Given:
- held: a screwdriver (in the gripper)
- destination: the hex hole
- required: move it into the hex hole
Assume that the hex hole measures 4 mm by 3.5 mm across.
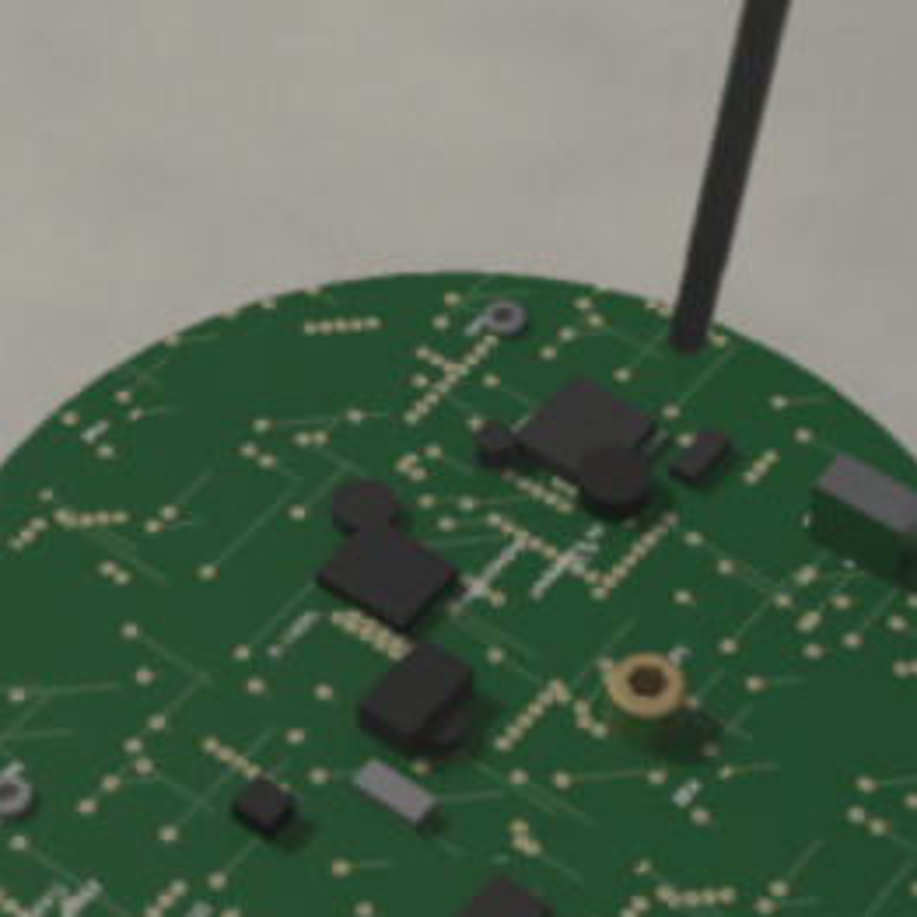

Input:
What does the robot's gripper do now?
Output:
Swing the screwdriver's upper end 5° left and 3° away from the camera, pivoting on its lower end. Turn it 16° clockwise, as seen from its upper end. Shift the screwdriver 1 mm toward the camera. Then push it straight in.

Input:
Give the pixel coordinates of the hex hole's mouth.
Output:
(647, 681)

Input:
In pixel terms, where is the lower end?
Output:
(687, 342)

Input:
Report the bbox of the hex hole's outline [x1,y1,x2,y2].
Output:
[626, 665, 669, 698]

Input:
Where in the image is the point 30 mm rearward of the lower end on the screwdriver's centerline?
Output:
(747, 83)

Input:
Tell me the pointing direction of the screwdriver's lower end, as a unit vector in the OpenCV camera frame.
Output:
[-0.10, 0.64, 0.76]

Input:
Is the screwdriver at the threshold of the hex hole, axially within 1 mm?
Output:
no

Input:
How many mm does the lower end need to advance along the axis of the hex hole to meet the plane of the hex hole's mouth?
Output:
44 mm

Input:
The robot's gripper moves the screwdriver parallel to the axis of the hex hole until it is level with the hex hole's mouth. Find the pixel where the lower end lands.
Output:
(652, 676)

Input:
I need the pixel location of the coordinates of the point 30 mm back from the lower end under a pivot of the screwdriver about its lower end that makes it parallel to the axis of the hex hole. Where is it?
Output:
(715, 65)
